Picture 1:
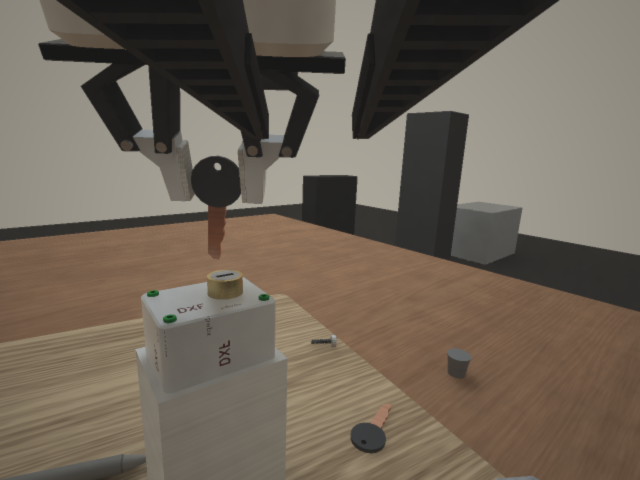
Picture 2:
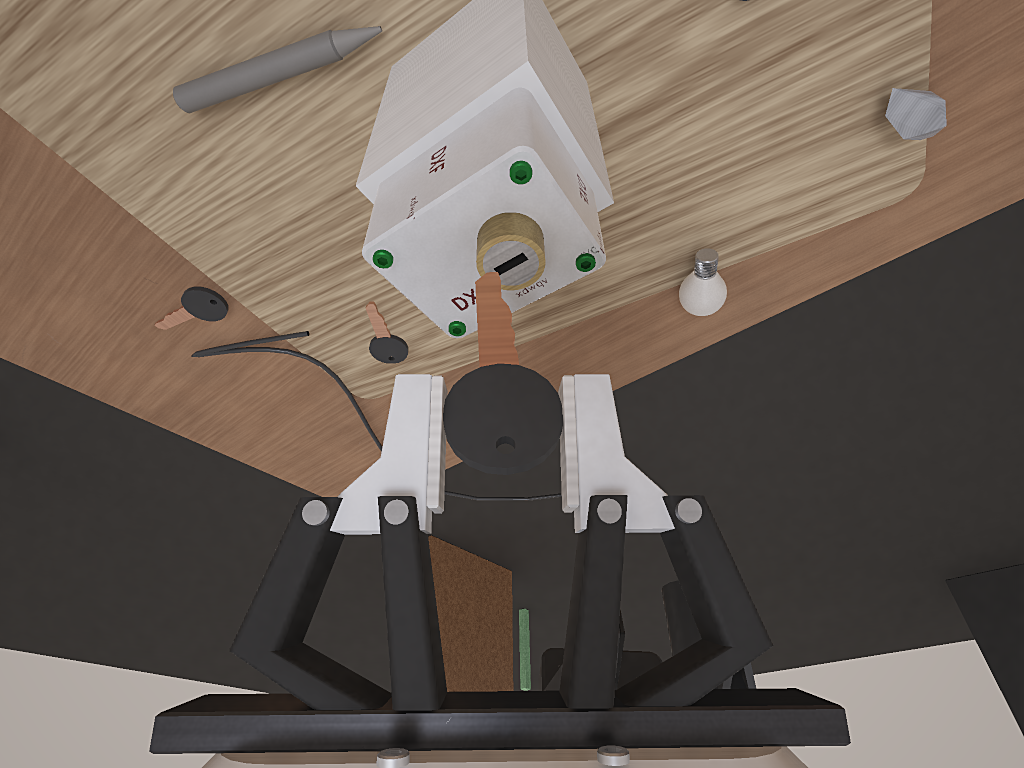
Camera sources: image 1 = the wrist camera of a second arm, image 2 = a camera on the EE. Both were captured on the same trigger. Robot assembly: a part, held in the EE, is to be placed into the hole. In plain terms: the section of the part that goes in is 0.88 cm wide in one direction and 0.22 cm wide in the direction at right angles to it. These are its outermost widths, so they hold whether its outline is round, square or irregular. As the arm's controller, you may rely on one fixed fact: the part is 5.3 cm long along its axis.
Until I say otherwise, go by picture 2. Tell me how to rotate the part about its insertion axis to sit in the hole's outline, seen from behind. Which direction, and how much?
Counterclockwise, 34.7 degrees
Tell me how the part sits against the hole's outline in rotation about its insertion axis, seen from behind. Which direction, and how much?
Clockwise, 34.7 degrees
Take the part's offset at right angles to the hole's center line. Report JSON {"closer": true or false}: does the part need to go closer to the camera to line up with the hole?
{"closer": false}
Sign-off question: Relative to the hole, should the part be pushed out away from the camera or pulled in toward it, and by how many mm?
Out away from the camera, 3.0 mm
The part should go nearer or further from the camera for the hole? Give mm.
Further, 3.0 mm.
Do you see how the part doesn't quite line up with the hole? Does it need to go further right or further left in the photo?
It needs to go further right.
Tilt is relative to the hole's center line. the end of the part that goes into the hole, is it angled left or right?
left
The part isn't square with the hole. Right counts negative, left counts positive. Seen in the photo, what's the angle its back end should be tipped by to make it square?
3.7°
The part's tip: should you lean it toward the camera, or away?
away
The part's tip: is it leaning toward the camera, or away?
toward
